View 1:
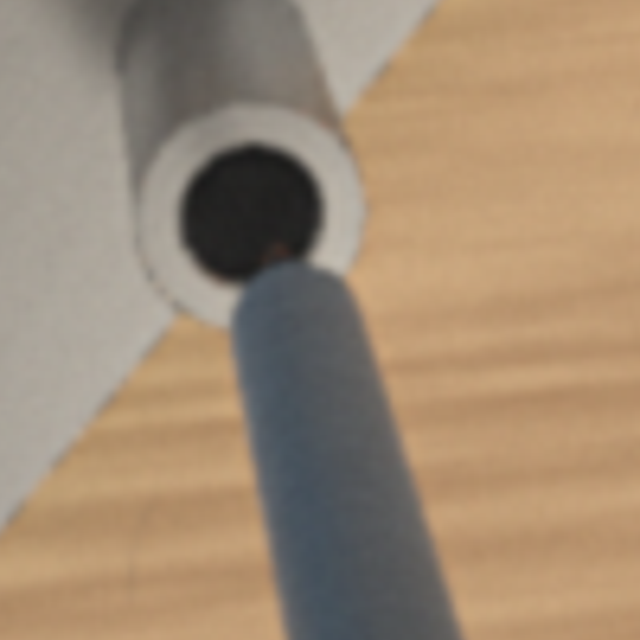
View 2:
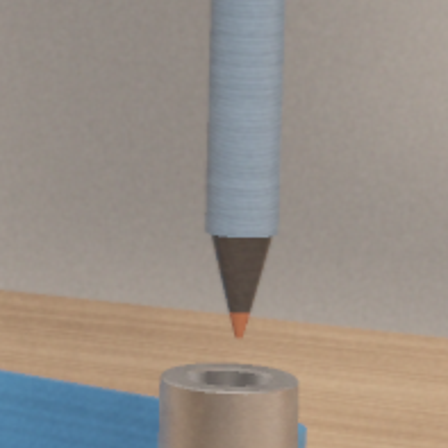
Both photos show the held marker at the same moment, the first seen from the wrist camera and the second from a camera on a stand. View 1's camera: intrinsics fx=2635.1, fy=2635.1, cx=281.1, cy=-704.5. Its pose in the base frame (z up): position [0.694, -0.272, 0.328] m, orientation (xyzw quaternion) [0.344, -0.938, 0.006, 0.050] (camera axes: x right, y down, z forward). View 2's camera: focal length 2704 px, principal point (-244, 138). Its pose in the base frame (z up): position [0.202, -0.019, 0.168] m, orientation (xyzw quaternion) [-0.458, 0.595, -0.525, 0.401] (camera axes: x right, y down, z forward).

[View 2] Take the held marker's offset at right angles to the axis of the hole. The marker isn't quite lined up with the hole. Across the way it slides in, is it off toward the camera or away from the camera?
toward

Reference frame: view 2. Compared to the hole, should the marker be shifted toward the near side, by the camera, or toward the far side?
Toward the far side, 1.5 mm.

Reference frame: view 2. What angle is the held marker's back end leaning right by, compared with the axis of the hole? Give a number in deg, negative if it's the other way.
0.0

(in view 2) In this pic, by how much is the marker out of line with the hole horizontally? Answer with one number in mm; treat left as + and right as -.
-1.4 mm

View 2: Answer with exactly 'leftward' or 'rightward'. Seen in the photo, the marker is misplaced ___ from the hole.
rightward

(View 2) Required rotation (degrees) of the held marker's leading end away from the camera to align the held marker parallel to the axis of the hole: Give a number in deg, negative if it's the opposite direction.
0.0

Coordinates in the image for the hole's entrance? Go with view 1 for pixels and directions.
(251, 217)

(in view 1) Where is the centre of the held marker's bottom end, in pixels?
(277, 252)

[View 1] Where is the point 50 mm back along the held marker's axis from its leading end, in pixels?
(338, 499)

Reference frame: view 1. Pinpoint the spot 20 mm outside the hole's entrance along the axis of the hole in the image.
(270, 298)

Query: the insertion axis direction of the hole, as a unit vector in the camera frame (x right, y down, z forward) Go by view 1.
[-0.10, -0.02, 0.99]

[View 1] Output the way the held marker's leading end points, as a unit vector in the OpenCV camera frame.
[-0.10, -0.02, 1.00]

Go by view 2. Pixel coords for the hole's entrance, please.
(229, 376)

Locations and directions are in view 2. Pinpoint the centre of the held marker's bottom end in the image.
(238, 337)

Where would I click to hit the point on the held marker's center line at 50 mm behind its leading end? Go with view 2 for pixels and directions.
(246, 42)

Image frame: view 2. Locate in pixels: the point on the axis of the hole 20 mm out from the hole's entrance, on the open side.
(232, 260)

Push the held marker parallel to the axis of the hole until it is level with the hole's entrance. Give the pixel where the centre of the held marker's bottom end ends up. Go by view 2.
(237, 379)

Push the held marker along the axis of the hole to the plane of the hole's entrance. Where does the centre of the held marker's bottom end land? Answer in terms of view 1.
(270, 224)
